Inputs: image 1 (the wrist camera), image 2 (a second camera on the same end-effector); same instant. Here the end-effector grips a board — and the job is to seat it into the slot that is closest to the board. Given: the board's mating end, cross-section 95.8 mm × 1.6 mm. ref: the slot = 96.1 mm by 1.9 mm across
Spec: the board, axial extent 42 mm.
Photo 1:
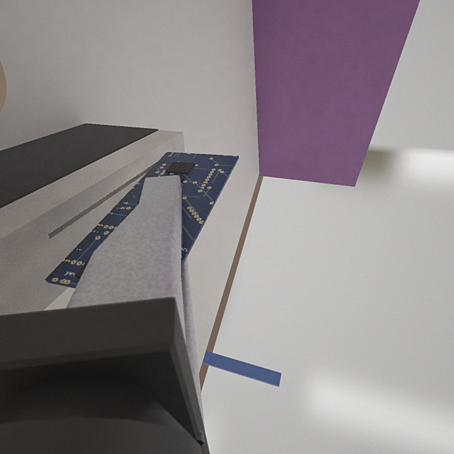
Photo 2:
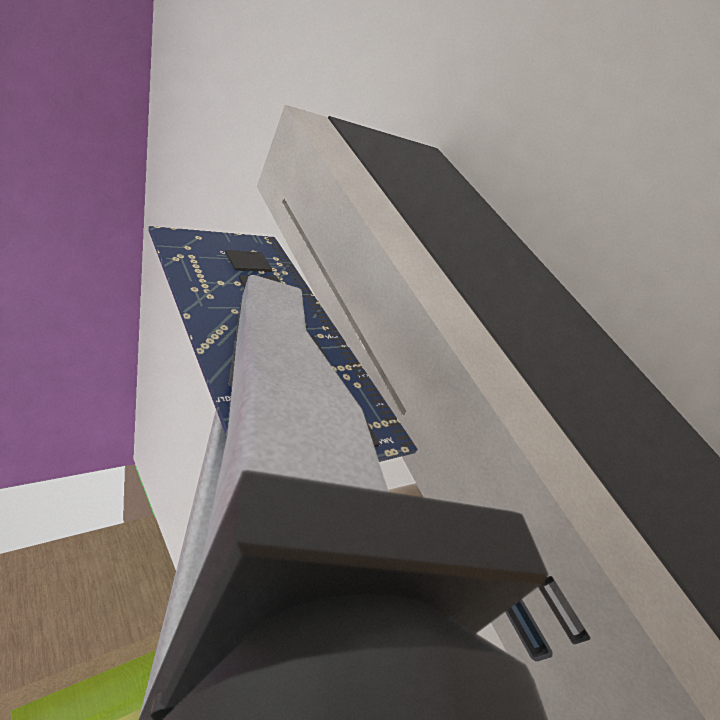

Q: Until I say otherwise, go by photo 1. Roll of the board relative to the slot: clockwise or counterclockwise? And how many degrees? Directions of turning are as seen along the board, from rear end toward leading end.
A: counterclockwise, 8°

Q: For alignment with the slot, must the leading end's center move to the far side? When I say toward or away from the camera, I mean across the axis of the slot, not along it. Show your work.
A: Photo 1: leading end at [122, 200], slot at [125, 185]
Photo 2: leading end at [331, 323], slot at [334, 290]
Let g be the gap along the axis, d the offset away from photo 1's camera, and s the offset downward in photo 1
s ≈ 7.1 mm
In photo 1 it looks -0.7 mm out along the axis: 0.82 g + 0.57 d - 0.02 s = -0.7
In photo 2 it looks 9.8 mm across the axis (down is positive): -0.95 d - 0.3 s = 9.8
Solving: g = 8.0 mm, d = -12.6 mm
Final answer: yes

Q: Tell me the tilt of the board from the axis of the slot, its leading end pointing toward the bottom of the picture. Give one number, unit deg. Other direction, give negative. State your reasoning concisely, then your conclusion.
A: Leading end at [122, 200]
30 mm back along its center line: [183, 206]
If it were straight, that would be at [183, 209]
The difference has a component of 3.0 px toward the top of the picture
At about 2.37 px/mm, that's 3.0 / 2.37 = 1.3 mm
Its rear end leans asin(1.3 / 30) = 2° that way, so its leading end points toward the bottom of the picture
Final answer: +2
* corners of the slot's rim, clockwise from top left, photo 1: [53, 231], [168, 154], [168, 157], [54, 235]
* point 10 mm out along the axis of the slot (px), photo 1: [143, 187]
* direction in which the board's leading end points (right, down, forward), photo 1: [-0.96, -0.12, 0.27]
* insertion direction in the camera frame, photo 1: [-0.95, -0.16, 0.27]
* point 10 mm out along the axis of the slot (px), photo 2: [307, 289]
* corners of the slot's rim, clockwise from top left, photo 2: [285, 201], [402, 405], [398, 409], [283, 205]
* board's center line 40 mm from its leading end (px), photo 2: [195, 327]
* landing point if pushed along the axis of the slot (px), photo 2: [352, 323]
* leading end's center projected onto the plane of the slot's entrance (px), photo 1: [107, 197]

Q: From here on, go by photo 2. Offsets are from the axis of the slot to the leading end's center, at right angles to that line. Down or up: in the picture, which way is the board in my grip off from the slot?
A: down
